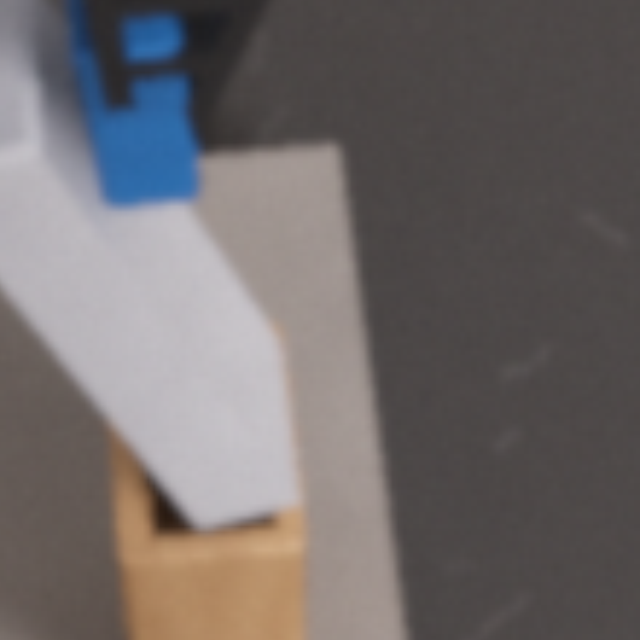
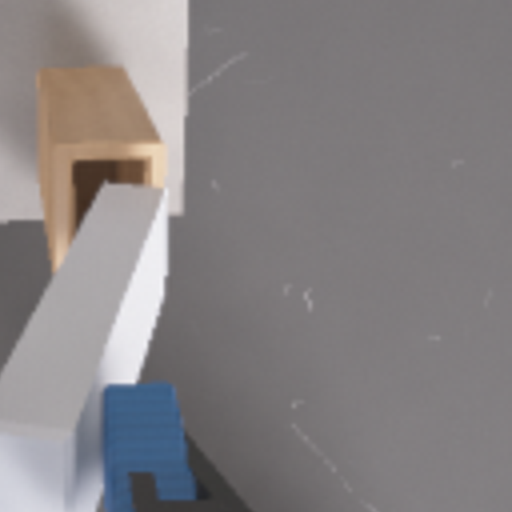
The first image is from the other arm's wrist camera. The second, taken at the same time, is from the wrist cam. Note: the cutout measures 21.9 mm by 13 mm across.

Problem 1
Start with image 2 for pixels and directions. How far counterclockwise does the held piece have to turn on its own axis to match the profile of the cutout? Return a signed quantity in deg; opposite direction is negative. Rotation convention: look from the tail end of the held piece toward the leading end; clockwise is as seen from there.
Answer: 0.0
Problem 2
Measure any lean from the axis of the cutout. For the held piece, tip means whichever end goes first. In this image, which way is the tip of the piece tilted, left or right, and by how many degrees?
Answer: Right, 17.5 degrees
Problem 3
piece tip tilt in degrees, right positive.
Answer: 17.5
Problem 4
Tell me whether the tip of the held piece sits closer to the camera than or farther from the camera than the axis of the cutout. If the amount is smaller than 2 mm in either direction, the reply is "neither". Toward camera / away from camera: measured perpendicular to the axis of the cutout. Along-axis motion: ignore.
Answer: farther
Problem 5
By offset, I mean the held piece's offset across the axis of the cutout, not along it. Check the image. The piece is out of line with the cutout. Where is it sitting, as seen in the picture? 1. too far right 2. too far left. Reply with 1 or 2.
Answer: 1
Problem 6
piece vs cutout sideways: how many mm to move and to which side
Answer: 3.5 mm, left
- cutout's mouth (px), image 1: x=202, y=438
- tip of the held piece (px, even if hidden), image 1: x=243, y=438
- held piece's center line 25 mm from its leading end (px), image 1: x=163, y=331
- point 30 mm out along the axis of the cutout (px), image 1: x=194, y=290
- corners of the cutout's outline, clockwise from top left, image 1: x=135, y=358, x=251, y=348, x=271, y=520, x=150, y=532
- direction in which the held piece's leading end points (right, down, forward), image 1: [0.27, 0.47, 0.84]
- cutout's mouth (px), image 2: x=109, y=218
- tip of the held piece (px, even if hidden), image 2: x=135, y=235
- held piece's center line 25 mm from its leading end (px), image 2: x=108, y=301
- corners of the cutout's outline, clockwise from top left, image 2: x=73, y=163, x=146, y=160, x=144, y=271, x=74, y=274
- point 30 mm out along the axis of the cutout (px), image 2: x=133, y=296
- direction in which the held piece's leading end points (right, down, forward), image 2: [0.23, -0.33, 0.91]
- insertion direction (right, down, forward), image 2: [-0.09, -0.33, 0.94]
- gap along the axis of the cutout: 2.9 mm
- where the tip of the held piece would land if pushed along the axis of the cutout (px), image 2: x=133, y=228
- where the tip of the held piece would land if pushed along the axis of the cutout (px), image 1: x=243, y=452
